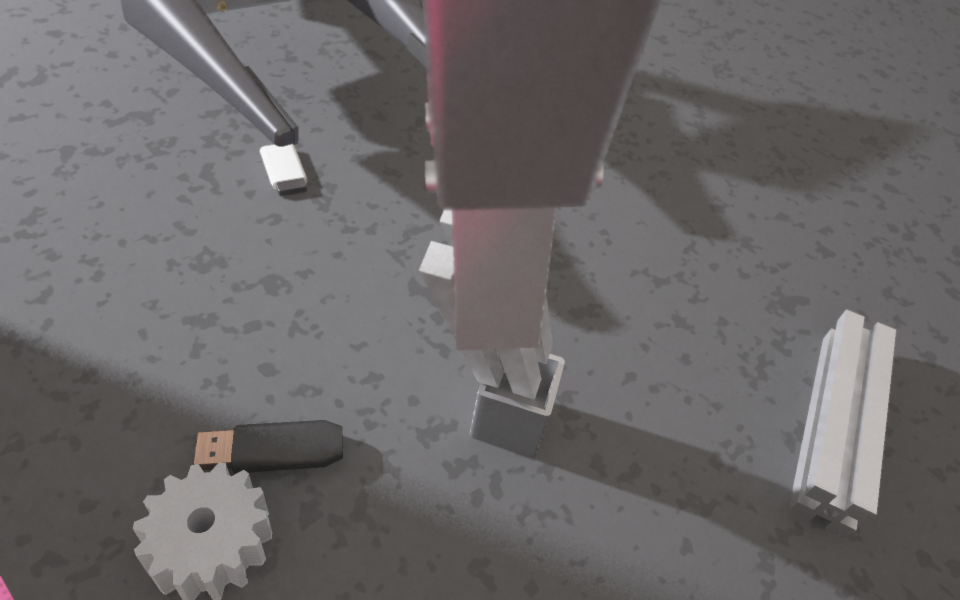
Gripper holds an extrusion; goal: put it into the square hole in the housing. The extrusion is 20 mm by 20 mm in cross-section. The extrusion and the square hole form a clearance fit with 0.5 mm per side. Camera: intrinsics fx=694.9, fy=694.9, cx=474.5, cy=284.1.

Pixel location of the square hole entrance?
[522, 375]
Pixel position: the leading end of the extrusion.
[515, 362]
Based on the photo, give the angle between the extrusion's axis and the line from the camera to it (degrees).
18 degrees
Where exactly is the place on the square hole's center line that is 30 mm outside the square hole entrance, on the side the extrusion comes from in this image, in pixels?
[537, 320]
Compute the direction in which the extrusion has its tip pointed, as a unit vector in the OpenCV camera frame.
[0.15, 0.40, 0.91]
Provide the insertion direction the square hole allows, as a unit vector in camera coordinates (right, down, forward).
[-0.11, 0.67, 0.74]
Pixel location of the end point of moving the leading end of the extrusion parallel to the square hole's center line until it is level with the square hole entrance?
[512, 372]
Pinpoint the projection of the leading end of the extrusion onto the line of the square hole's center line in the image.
[525, 365]
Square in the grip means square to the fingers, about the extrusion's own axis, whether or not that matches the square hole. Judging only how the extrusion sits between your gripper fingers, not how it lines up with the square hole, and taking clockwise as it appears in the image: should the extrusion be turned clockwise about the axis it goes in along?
No
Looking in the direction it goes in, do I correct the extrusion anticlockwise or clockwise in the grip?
anticlockwise
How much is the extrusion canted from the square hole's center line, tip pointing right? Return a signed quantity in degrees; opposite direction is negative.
9
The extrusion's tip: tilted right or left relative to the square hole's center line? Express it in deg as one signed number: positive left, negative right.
-9
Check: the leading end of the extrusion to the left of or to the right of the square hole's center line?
Left
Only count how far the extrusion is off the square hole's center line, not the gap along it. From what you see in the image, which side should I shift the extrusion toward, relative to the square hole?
The right
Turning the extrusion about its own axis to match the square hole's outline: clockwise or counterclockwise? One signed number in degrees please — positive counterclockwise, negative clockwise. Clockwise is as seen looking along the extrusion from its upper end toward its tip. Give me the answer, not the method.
4
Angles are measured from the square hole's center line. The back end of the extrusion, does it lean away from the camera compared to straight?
No
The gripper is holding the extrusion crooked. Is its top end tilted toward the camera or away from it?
toward
